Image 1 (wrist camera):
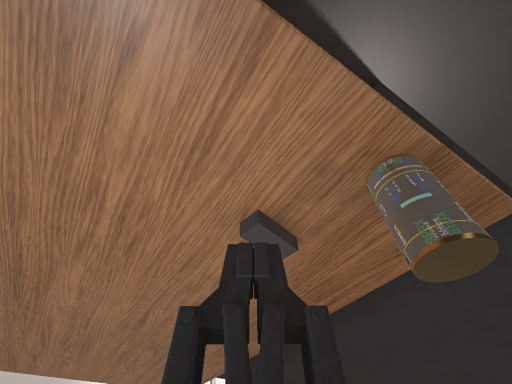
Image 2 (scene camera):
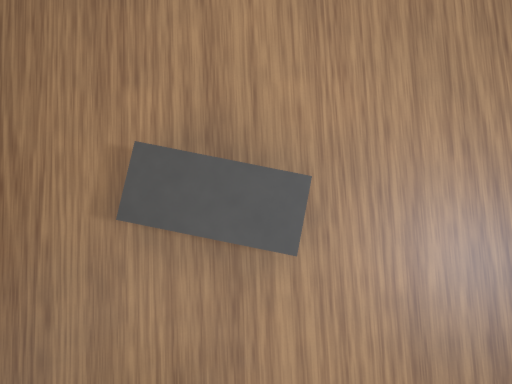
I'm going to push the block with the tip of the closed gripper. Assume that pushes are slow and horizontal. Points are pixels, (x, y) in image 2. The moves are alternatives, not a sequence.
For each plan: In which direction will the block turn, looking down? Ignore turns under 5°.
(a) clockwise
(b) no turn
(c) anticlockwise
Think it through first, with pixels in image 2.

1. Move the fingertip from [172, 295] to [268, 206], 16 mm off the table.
Center of mass: [217, 200]
Looking along the push, its line passes 19 mm right of the center of mass.
Pushing on the right turns it counterclockwise.
Answer: c

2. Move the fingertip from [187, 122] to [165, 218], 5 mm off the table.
Center of mass: [217, 200]
Looking along the push, its line passes 24 mm right of the center of mass.
Pushing on the right turns it counterclockwise.
Answer: c

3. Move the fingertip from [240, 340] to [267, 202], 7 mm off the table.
Center of mass: [217, 200]
Looking along the push, its line passes 24 mm right of the center of mass.
Pushing on the right turns it counterclockwise.
Answer: c

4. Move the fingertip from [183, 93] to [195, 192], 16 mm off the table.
Center of mass: [217, 200]
Looking along the push, its line passes 9 mm right of the center of mass.
Pushing on the right turns it counterclockwise.
Answer: c

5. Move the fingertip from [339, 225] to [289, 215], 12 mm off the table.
Center of mass: [217, 200]
The line of the push goes through the center of mass.
That leaves almost no lever to turn it.
Answer: b

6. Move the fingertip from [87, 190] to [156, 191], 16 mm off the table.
Center of mass: [217, 200]
Looking along the push, its line passes 3 mm left of the center of mass.
That leaves almost no lever to turn it.
Answer: b

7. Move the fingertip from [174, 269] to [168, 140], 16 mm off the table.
Center of mass: [217, 200]
Looking along the push, its line passes 22 mm left of the center of mass.
Pushing on the left turns it clockwise.
Answer: a

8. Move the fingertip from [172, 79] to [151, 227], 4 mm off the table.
Center of mass: [217, 200]
Looking along the push, its line passes 32 mm right of the center of mass.
Pushing on the right turns it counterclockwise.
Answer: c
